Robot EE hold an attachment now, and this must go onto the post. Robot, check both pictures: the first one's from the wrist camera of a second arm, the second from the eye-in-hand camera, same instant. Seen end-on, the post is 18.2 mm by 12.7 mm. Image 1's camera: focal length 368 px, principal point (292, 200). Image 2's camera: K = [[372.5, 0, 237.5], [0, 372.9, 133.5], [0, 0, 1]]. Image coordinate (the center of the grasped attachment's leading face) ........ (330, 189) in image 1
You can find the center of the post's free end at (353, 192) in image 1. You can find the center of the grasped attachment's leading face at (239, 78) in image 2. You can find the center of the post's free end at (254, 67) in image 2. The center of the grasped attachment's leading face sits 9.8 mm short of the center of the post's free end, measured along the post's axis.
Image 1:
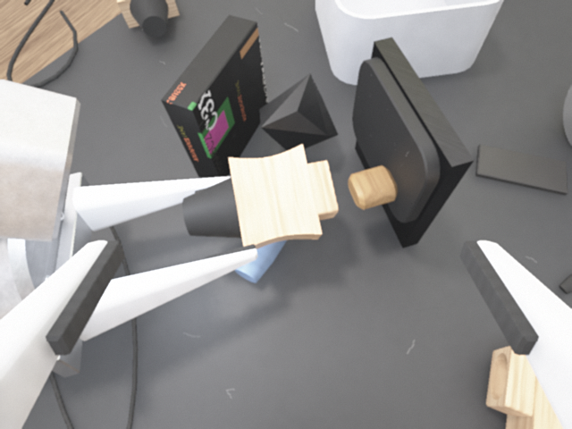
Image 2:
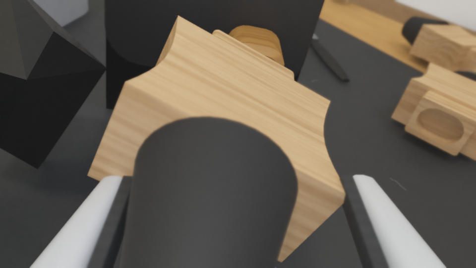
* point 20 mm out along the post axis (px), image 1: (312, 204)
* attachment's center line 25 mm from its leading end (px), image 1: (278, 199)
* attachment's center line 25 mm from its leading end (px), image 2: (228, 128)
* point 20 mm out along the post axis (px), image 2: (256, 102)
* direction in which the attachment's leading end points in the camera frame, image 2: [0.10, -0.56, 0.82]
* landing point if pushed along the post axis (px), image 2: (239, 63)
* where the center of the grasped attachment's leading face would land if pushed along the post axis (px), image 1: (350, 184)
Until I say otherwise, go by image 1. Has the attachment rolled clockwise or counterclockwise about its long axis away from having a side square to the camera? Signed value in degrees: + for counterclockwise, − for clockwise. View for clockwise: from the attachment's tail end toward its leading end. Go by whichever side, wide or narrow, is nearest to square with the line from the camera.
12.2
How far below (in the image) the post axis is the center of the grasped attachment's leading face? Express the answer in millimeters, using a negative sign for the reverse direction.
-4.3
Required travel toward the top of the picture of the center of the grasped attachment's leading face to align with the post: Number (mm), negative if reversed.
-4.3
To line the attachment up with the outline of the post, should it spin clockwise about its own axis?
no
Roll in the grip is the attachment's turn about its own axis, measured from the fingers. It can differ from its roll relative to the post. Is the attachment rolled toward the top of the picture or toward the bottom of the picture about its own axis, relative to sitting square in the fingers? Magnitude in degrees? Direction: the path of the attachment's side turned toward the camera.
28.6 deg down
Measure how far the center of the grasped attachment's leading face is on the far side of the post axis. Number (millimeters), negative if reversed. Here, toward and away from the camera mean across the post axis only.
1.7
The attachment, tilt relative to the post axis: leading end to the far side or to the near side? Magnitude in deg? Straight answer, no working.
2.3 deg to the near side
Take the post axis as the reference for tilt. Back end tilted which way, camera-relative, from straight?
Away from the camera.
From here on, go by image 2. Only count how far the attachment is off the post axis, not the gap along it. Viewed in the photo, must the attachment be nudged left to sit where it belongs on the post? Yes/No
No
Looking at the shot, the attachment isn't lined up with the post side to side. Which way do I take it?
Right
